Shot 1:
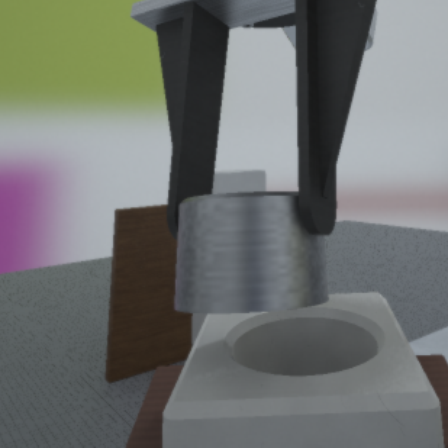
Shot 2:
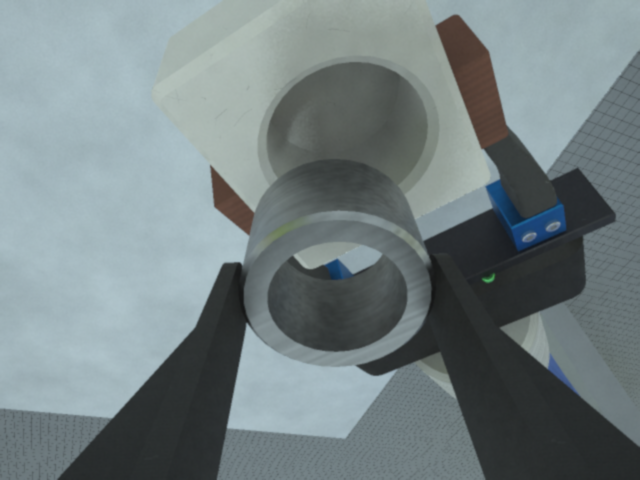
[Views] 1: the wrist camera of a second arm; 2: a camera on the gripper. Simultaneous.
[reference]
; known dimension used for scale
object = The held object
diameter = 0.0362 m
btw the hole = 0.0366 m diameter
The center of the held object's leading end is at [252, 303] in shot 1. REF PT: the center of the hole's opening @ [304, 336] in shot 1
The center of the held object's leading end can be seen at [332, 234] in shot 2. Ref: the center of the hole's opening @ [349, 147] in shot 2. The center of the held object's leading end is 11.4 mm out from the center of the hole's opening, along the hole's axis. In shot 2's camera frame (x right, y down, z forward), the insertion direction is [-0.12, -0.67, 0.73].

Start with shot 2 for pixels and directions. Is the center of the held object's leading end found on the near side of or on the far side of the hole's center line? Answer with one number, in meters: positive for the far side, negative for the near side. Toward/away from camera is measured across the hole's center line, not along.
0.014

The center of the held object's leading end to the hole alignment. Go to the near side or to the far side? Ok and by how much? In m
0.014 m to the near side

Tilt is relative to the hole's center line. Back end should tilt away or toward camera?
away

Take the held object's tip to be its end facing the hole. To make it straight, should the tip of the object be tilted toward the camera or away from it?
The tip should be tilted 12° toward the camera.

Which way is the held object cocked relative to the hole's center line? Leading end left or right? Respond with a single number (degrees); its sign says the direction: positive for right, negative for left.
4

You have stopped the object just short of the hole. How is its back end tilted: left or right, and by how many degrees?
Left, 4°

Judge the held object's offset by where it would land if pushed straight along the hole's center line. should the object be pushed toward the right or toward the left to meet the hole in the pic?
toward the right
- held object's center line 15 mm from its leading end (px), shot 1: [251, 233]
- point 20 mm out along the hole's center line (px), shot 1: [300, 250]
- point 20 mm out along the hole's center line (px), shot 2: [367, 202]
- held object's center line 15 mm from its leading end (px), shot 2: [335, 274]
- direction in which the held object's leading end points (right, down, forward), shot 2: [-0.01, -0.53, 0.85]
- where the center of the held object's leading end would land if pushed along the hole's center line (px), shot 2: [326, 203]
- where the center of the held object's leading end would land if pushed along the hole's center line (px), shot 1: [253, 357]
